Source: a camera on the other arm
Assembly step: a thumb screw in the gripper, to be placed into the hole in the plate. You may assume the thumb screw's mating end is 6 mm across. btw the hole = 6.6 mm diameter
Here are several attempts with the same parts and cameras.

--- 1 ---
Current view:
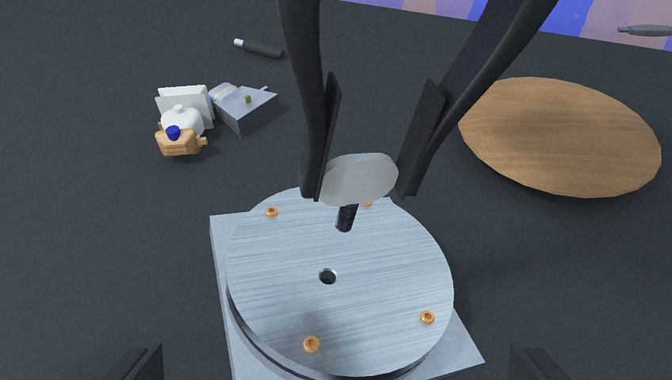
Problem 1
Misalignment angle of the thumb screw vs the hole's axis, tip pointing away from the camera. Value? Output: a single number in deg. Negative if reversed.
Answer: 0
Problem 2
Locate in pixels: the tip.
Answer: (343, 226)
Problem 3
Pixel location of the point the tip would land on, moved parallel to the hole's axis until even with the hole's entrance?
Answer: (328, 276)
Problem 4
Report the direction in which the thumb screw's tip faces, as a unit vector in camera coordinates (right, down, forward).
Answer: [-0.19, 0.72, 0.66]

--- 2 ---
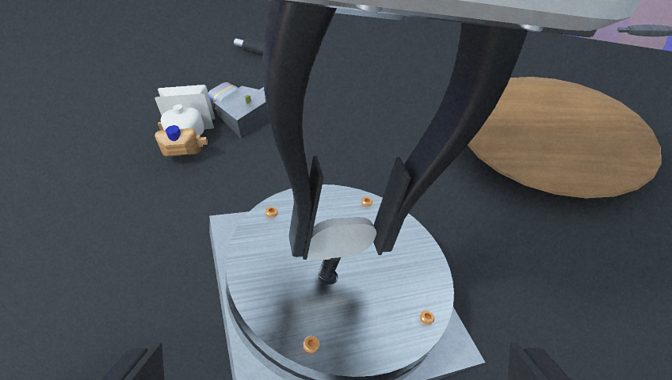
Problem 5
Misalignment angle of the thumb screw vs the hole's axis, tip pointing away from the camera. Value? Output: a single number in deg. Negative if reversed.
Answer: -2
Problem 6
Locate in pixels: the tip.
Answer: (325, 274)
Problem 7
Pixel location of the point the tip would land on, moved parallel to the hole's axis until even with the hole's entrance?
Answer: (325, 275)
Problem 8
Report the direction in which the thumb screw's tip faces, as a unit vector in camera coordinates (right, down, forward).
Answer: [-0.27, 0.72, 0.63]

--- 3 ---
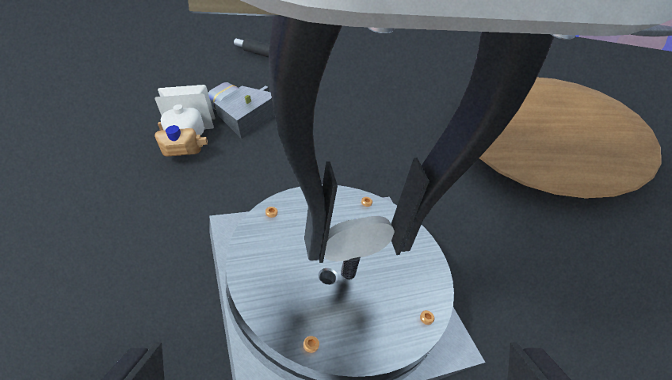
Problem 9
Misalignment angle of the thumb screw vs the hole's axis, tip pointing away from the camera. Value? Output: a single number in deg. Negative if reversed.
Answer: +3
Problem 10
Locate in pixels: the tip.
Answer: (347, 273)
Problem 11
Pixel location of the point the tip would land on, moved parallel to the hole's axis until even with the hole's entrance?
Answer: (346, 278)
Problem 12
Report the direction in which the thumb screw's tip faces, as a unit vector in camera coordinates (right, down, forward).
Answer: [-0.13, 0.70, 0.70]

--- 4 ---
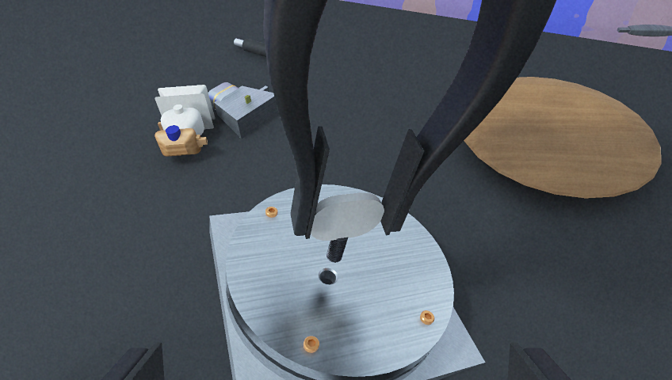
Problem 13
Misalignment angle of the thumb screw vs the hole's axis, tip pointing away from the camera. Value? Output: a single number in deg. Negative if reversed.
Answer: 0
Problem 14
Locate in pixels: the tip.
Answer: (334, 256)
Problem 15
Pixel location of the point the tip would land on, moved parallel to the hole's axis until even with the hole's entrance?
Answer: (328, 276)
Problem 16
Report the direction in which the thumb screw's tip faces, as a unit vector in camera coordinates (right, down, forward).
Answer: [-0.19, 0.72, 0.66]

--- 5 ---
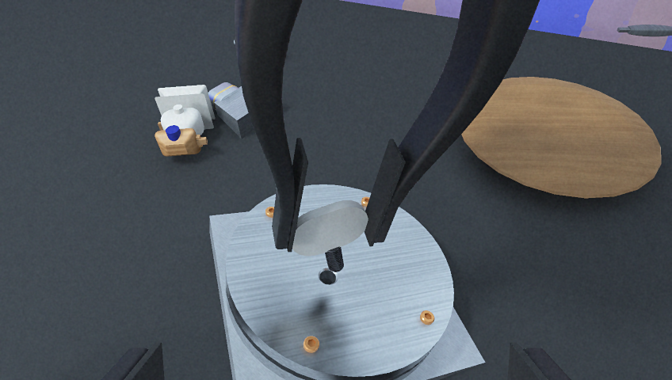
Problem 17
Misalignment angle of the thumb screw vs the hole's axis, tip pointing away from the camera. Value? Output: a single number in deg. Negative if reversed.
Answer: +7
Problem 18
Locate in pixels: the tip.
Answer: (336, 265)
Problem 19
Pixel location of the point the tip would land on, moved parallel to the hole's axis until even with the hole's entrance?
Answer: (330, 284)
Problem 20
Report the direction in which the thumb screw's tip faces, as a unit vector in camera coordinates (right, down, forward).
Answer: [0.11, 0.69, 0.71]

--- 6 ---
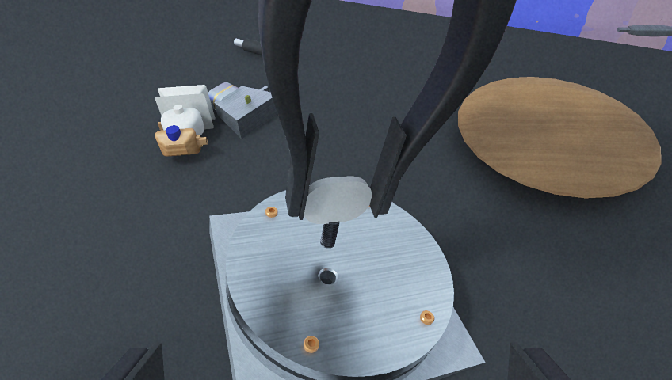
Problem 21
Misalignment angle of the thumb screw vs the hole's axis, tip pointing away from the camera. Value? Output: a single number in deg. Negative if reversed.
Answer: -6
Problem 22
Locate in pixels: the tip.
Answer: (327, 243)
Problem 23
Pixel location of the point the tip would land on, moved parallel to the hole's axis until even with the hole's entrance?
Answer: (323, 257)
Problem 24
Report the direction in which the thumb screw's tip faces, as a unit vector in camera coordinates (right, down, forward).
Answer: [-0.16, 0.80, 0.58]
